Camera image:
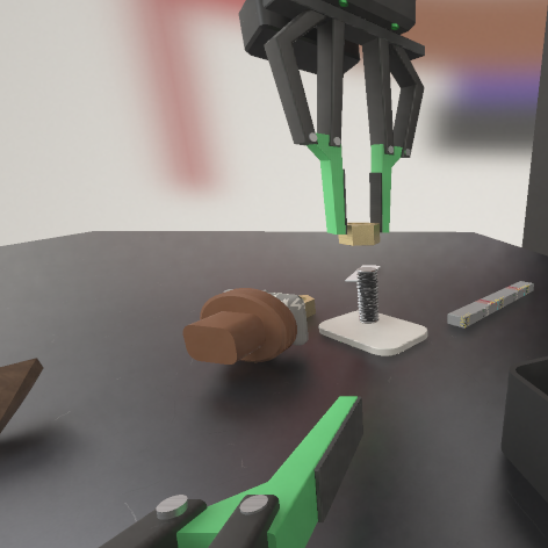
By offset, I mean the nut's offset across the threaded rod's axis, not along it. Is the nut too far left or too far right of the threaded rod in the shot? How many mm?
Left, 4.0 mm
